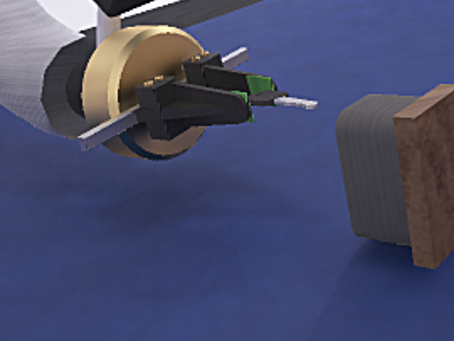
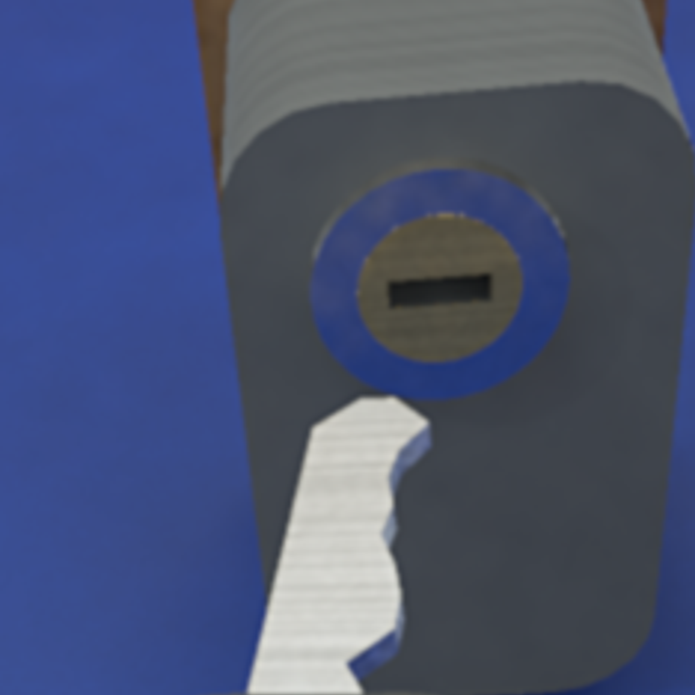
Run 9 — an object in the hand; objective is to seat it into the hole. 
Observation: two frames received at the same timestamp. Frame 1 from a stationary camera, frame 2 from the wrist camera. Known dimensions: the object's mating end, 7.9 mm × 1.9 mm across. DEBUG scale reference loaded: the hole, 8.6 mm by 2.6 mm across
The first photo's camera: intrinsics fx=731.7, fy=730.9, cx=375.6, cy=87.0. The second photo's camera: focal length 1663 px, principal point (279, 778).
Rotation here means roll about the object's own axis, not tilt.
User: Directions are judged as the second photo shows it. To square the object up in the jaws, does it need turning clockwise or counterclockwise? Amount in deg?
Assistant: 10° clockwise
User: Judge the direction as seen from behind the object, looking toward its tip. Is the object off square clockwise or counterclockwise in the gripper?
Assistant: Counterclockwise
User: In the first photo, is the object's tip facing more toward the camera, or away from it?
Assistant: Toward
